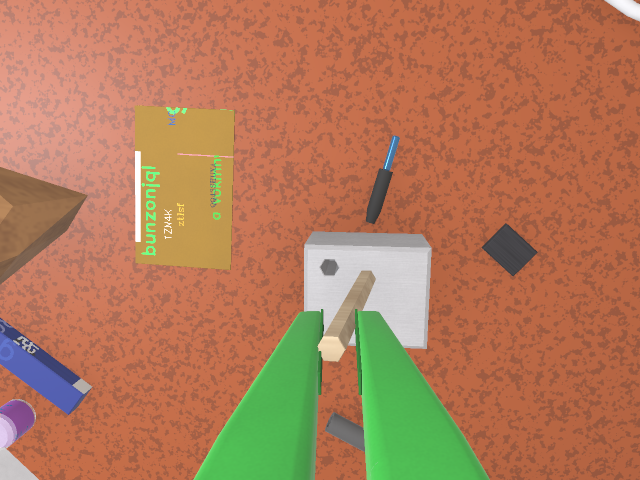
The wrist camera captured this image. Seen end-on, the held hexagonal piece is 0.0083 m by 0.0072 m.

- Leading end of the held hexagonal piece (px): (366, 278)
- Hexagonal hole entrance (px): (329, 267)
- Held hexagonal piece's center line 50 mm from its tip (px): (349, 311)
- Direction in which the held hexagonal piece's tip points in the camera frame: [0.20, -0.16, 0.97]
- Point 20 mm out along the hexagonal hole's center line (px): (326, 277)
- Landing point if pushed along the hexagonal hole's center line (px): (366, 272)
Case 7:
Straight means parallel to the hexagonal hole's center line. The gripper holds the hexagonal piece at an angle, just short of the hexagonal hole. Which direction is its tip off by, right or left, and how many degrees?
Right, 7 degrees
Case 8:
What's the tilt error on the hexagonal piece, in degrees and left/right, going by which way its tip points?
7° right
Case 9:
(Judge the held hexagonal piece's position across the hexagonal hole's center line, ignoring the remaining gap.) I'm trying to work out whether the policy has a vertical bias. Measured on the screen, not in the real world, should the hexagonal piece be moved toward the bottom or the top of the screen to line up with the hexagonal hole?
Top
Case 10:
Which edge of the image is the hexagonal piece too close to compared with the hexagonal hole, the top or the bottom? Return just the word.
bottom
